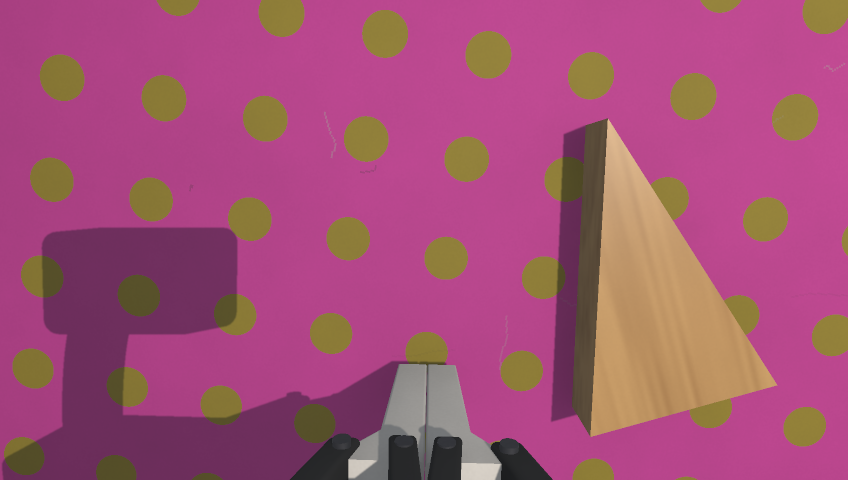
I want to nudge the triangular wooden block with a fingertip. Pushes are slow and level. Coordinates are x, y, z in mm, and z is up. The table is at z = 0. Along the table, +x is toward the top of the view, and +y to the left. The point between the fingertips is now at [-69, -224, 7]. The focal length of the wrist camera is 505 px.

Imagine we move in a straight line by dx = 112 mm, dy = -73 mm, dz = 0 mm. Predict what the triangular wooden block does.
It slides, and turns clockwise by about 20° (seen from above).

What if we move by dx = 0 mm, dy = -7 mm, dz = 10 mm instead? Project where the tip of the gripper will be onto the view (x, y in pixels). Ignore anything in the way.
[448, 404]
